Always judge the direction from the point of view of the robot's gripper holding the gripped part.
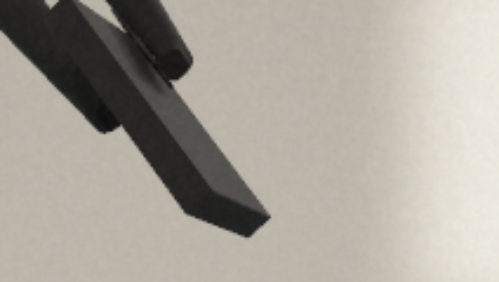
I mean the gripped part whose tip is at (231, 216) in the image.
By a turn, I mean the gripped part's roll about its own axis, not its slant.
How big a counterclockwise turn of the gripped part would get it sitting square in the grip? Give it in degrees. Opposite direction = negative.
13
